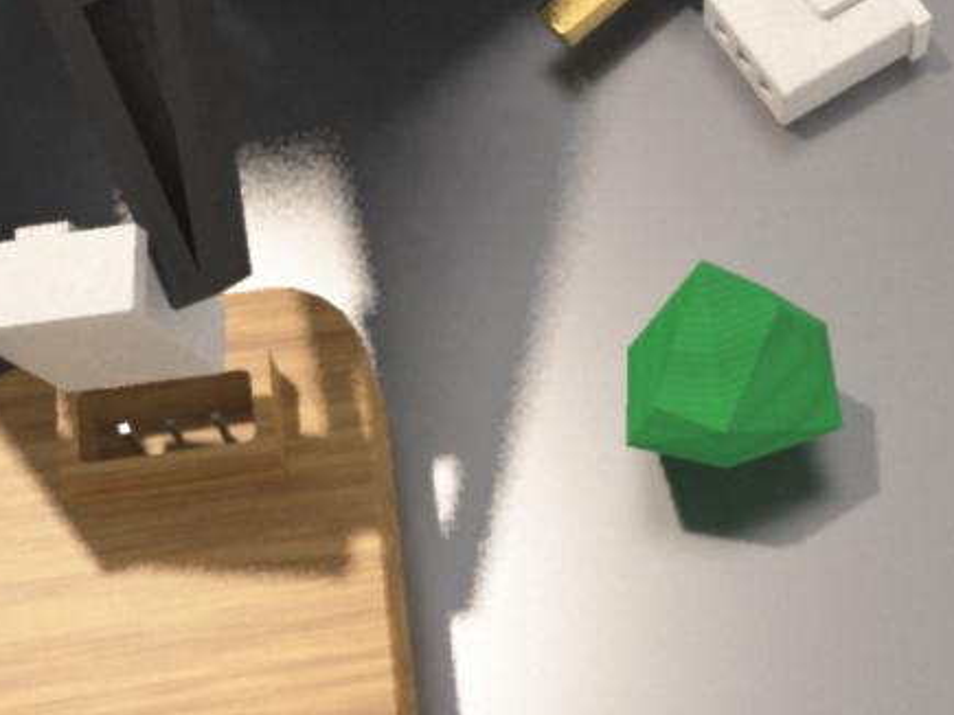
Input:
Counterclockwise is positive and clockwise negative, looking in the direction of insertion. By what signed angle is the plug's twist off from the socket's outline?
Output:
-7°
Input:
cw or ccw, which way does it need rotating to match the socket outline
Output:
ccw
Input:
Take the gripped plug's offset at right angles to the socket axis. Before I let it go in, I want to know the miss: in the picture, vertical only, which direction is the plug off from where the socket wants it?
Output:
Up
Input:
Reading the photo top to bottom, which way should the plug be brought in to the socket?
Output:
Toward the bottom
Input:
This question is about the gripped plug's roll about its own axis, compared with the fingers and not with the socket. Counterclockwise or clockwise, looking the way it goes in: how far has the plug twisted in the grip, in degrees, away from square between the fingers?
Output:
clockwise, 13 degrees
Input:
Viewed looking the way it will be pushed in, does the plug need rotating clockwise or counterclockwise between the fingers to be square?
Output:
counterclockwise
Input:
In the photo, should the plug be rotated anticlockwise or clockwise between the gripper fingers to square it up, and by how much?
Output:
It should be rotated 13° anticlockwise between the fingers.
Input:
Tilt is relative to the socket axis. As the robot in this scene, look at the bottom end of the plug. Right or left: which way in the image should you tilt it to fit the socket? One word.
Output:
left
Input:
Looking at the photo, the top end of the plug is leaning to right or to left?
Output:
left
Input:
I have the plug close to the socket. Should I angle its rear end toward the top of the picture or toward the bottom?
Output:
Top
